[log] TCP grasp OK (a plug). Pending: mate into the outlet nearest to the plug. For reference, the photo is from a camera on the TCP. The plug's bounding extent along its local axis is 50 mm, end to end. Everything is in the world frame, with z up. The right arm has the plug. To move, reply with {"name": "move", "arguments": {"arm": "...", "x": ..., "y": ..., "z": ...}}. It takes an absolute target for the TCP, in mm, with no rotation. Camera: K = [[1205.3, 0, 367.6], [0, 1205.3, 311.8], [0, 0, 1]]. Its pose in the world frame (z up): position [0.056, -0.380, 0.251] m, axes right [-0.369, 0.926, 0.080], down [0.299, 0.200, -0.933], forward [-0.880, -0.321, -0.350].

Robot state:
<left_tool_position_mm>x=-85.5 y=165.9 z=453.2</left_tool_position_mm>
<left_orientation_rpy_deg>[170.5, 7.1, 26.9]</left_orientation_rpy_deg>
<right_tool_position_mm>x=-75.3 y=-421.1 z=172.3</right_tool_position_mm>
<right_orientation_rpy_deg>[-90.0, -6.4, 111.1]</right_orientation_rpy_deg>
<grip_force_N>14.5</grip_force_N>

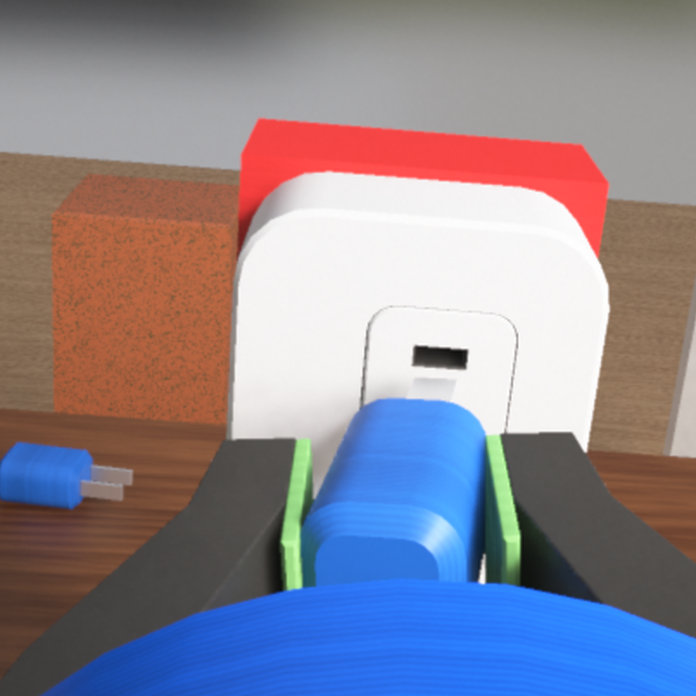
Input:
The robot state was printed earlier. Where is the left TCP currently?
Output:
x=-85.5 y=165.9 z=453.2
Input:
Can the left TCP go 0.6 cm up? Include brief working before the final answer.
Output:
Now at x=-85.5 y=165.9 z=453.2
Move by x=0.0 y=0.0 z=6.0
x: -85.5 + 0.0 = -85.5
y: 165.9 + 0.0 = 165.9
z: 453.2 + 6.0 = 459.2
Final answer: {"name": "move", "arguments": {"arm": "left", "x": -85.5, "y": 165.9, "z": 459.2}}
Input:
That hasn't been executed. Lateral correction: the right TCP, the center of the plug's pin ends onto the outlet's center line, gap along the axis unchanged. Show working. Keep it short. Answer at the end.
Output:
Now at x=-75.3 y=-421.1 z=172.3
Move by x=0.0 y=-0.1 z=1.8
x: -75.3 + 0.0 = -75.3
y: -421.1 - 0.1 = -421.2
z: 172.3 + 1.8 = 174.1
Final answer: {"name": "move", "arguments": {"arm": "right", "x": -75.3, "y": -421.2, "z": 174.1}}
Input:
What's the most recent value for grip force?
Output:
14.5 N
